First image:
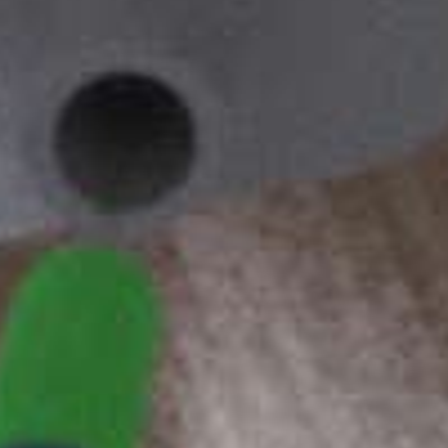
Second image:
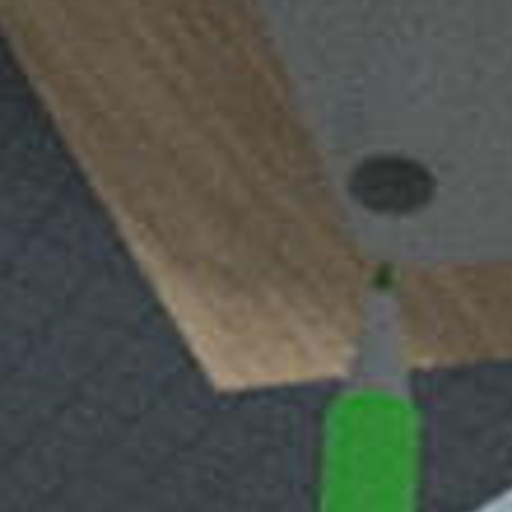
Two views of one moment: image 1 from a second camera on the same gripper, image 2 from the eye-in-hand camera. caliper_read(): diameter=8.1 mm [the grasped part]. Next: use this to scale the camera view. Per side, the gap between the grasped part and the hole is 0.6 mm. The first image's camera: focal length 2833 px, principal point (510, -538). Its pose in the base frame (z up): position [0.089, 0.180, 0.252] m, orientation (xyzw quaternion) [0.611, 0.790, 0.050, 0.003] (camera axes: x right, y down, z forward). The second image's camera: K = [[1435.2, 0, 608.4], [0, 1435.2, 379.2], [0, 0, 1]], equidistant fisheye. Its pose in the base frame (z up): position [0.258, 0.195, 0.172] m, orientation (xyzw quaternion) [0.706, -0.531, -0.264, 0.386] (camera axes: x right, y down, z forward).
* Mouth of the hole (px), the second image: (391, 185)
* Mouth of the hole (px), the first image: (125, 141)
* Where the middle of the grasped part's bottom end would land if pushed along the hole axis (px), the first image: (125, 150)
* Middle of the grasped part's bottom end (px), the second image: (385, 261)
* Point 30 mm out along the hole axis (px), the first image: (80, 321)
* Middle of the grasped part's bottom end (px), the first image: (111, 205)
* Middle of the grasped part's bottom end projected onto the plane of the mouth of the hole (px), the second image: (391, 182)
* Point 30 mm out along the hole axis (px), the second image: (374, 436)
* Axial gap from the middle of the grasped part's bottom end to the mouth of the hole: 10.4 mm
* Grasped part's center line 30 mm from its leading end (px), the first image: (64, 413)

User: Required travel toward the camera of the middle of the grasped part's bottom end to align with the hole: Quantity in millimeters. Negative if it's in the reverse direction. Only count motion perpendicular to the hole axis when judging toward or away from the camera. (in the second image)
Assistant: -0.6

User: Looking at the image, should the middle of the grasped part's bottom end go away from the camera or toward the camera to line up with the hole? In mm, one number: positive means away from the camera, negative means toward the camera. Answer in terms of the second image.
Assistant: 0.6

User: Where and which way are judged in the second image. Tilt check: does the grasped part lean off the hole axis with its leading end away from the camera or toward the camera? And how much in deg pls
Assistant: 0°
